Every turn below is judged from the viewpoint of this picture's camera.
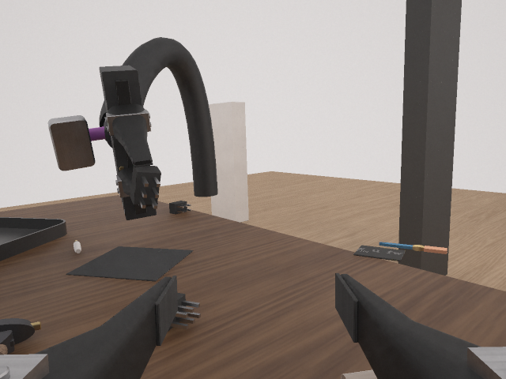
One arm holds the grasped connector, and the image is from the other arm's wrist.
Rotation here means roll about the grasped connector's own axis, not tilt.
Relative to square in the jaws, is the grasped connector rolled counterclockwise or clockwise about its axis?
Clockwise

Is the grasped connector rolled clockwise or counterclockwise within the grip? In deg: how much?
Clockwise, 13°
